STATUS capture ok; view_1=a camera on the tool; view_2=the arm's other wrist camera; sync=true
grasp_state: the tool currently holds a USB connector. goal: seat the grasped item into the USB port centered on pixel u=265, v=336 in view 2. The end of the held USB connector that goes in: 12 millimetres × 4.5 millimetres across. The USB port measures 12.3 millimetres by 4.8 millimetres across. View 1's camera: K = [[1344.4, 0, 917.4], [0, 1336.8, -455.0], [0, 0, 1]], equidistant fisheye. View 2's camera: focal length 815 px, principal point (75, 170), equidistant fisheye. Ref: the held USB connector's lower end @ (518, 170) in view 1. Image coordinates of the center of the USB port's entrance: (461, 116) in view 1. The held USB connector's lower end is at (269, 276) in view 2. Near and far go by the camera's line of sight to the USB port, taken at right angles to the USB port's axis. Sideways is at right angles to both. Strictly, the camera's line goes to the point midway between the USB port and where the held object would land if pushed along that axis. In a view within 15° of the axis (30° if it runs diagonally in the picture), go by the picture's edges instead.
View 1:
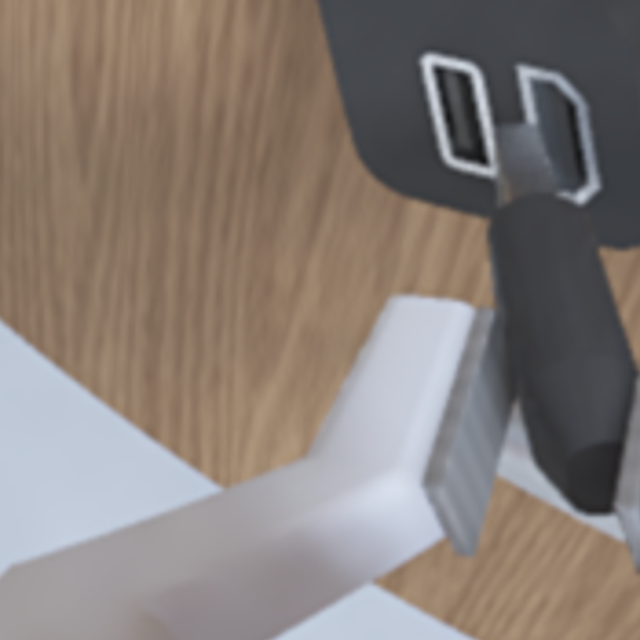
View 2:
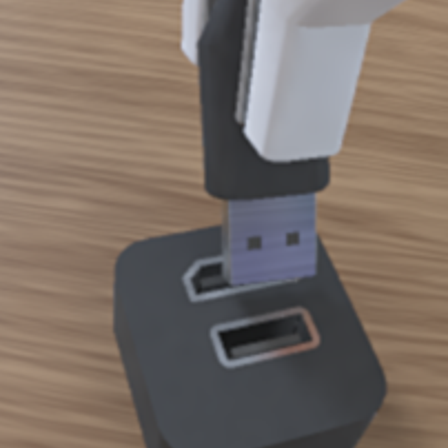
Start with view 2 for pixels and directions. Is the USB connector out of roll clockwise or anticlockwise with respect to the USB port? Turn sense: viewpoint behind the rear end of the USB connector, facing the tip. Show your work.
Across its tip, its midline runs from (226, 281) to (311, 271)
Matched to the USB port, that would run from (227, 283) to (309, 270)
So it's rolled about 7° clockwise
Answer: Clockwise
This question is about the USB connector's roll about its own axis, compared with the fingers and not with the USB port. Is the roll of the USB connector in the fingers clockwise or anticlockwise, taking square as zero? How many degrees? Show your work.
Across its tip, its midline runs from (226, 281) to (311, 271)
Square in the fingers, that would run from (228, 283) to (308, 269)
So it's rolled about 8° clockwise
Answer: 8° clockwise
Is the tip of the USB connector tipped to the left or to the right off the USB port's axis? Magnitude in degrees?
15° right
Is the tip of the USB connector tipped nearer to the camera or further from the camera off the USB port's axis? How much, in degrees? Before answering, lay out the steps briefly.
If it were straight, the USB connector would be seen about 37° from end-on
It's seen about 70° from end-on
Its rear end leans 70 - 37 = 33° further from the camera, so its tip points nearer to the camera
Answer: 33° nearer
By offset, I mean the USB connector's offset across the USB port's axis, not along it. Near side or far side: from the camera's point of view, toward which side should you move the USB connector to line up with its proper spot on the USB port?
Near side
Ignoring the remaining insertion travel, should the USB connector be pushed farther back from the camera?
No.
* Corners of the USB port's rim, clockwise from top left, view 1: (430, 61), (472, 71), (492, 169), (451, 159)
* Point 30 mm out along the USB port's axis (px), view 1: (294, 310)
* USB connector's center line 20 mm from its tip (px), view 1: (557, 319)
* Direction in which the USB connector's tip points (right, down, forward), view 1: [-0.39, -0.26, 0.88]
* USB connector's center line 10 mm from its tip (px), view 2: (268, 204)
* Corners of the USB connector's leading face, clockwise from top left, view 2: (222, 276), (305, 266), (316, 276), (230, 287)
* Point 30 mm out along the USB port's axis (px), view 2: (310, 183)
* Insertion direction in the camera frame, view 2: [0.02, 0.69, 0.73]
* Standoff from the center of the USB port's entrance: 2.9 mm
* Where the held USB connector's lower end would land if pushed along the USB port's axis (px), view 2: (266, 288)
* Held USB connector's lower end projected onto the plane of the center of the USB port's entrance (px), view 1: (531, 153)
